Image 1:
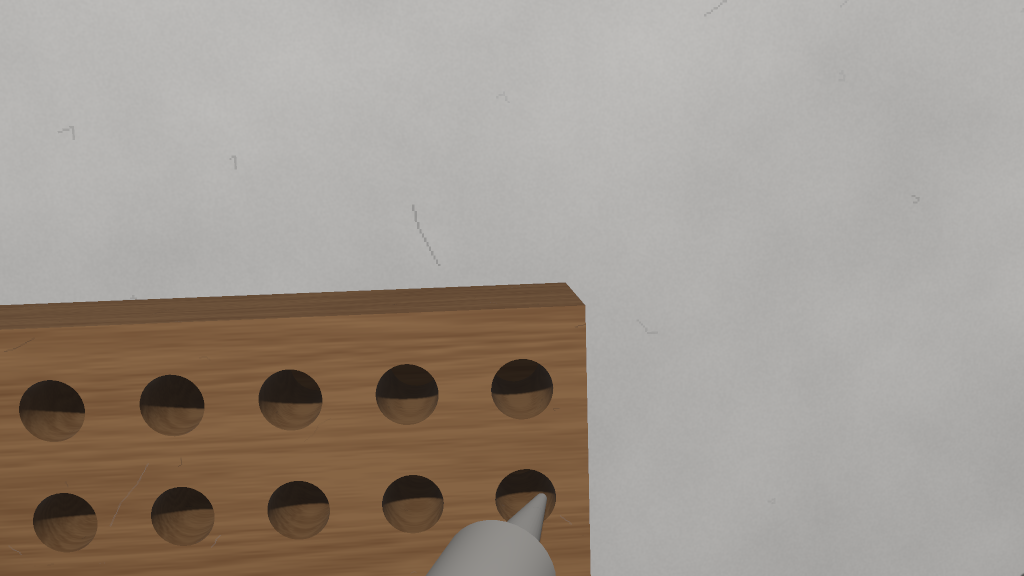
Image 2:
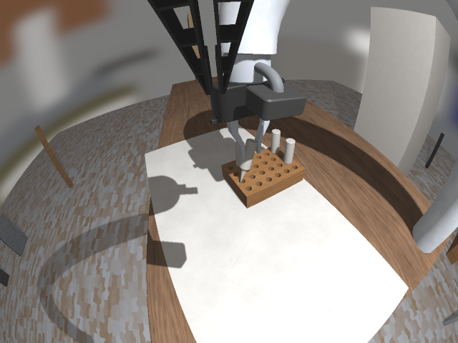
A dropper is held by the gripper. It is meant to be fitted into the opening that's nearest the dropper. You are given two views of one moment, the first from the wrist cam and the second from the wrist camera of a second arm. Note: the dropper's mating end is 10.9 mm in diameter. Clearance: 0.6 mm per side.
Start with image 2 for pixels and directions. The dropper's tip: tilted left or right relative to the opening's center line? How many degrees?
16° left
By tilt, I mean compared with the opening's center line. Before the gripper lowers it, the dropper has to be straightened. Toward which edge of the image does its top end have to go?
Left
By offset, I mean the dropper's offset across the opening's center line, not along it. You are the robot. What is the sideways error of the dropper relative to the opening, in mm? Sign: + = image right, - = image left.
-2.3 mm
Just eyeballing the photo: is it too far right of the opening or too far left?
It's too far left.
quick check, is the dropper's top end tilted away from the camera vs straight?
yes
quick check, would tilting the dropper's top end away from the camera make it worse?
yes
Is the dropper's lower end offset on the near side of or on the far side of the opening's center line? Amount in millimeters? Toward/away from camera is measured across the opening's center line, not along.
2.1 mm to the near side
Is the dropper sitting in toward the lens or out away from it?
in
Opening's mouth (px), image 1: (525, 498)
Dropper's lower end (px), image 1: (541, 498)
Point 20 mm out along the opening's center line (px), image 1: (533, 543)
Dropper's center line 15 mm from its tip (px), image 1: (522, 533)
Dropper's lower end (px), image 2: (240, 181)
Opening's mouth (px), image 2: (242, 181)
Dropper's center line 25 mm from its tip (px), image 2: (244, 169)
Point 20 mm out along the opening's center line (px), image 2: (241, 173)
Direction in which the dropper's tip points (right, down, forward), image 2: [-0.20, 0.84, 0.51]
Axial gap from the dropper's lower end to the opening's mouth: 2.2 mm
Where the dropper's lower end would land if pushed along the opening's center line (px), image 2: (240, 181)
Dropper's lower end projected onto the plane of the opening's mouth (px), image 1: (540, 494)
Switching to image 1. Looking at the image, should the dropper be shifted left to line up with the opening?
Yes
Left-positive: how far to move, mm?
3.1 mm
